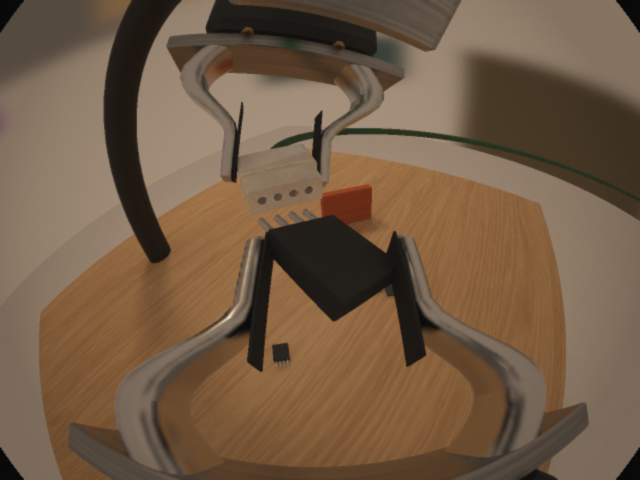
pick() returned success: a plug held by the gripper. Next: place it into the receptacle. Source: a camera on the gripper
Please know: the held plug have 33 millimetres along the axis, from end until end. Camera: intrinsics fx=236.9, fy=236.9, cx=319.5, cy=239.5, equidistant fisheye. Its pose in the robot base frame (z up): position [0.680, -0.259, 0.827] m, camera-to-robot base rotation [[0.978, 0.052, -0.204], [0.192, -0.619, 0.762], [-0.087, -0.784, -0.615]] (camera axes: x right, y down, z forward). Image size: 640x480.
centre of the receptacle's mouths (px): (286, 195)
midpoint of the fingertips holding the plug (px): (331, 244)
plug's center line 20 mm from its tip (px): (331, 256)
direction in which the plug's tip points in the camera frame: [-0.65, -0.54, 0.54]
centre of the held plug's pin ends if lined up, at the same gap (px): (293, 213)
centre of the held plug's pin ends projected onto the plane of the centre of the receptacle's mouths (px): (277, 197)
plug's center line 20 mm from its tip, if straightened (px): (304, 270)
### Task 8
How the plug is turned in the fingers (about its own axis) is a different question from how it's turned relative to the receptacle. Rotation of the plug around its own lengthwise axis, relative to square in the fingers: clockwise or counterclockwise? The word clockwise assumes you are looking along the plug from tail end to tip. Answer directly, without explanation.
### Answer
clockwise
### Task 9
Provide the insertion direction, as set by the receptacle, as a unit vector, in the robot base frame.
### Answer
[-0.50, 0.85, 0.18]
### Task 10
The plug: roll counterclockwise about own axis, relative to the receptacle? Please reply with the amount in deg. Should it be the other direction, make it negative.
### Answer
-18.6
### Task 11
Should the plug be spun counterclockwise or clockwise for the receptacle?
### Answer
Counterclockwise
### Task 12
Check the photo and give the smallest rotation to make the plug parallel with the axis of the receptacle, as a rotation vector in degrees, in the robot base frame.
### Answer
[-1, 4, -20]
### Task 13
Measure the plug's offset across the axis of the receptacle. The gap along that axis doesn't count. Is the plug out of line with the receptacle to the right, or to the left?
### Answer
left
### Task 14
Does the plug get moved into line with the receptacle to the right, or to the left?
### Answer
right
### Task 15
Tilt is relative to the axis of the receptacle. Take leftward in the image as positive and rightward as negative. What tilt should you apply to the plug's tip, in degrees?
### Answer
-20.5°
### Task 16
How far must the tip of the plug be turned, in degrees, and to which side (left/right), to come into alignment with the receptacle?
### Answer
20.5 degrees, right
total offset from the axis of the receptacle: 3 mm
